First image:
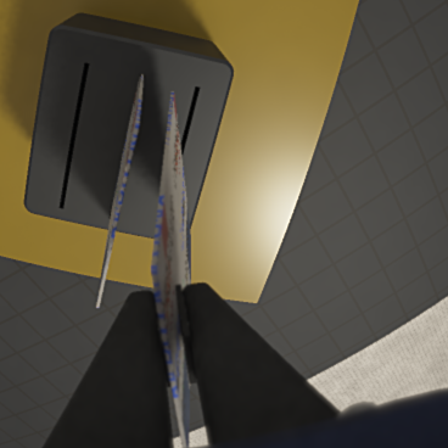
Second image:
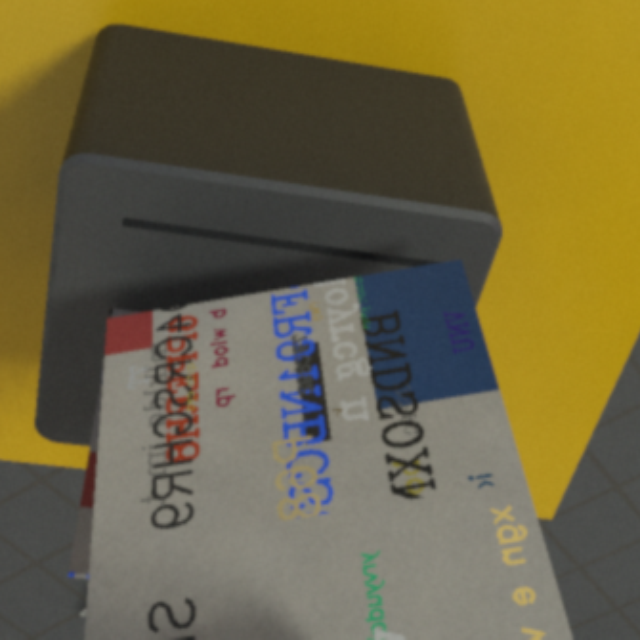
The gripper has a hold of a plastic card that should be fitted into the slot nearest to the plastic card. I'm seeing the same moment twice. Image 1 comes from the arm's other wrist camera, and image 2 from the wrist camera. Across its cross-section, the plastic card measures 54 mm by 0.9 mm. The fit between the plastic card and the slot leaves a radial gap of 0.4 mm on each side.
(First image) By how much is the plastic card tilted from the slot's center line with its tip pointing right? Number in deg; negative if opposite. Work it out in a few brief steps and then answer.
Tip at (182, 170)
50 mm back along its center line: (178, 265)
If it were straight, that would be at (193, 256)
The difference has a component of 16.1 px left
At about 4.32 px/mm, that's 16.1 / 4.32 = 3.7 mm
Its back end leans asin(3.7 / 50) = 4° that way, so its tip points right
Final answer: 4
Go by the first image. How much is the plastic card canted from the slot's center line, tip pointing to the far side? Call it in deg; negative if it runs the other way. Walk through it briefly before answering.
Tip at (182, 170)
50 mm back along its center line: (178, 265)
If it were straight, that would be at (193, 256)
The difference has a component of 7.6 px to the far side
At about 3.52 px/mm, that's 7.6 / 3.52 = 2.2 mm
Its back end leans asin(2.2 / 50) = 3° that way, so its tip points to the near side
Final answer: -3
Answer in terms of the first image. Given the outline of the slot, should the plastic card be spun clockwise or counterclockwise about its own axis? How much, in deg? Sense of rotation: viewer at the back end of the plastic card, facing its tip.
Clockwise, 20°
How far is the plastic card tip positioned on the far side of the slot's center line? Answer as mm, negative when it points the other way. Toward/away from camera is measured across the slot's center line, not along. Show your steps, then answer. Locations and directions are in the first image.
The first image: tip at (182, 170), slot at (178, 161)
The second image: tip at (284, 290), slot at (294, 245)
Let g be the gap along the axis, d the offset away from the first image's camera, and s the offset to the right in the first image
s ≈ 0.8 mm
In the first image it looks 3.0 mm out along the axis: 0.39 g + 0.92 d - 0.01 s = 3.0
In the second image it looks 6.6 mm out along the axis: 0.6 g - 0.11 d - 0.79 s = 6.6
Solving: g = 11.7 mm, d = -1.7 mm
Final answer: -1.7
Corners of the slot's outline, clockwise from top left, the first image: (194, 88), (199, 89), (163, 227), (159, 227)
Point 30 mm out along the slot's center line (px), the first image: (183, 201)
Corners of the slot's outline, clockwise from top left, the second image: (127, 217), (457, 264), (454, 272), (126, 226)
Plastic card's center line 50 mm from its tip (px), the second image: (315, 582)
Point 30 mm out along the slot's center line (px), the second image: (299, 376)
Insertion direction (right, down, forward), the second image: [-0.04, -0.55, 0.83]
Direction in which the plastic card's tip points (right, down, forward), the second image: [-0.10, -0.61, 0.79]
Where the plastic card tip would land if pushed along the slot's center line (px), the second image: (283, 243)
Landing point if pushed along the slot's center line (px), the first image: (180, 157)
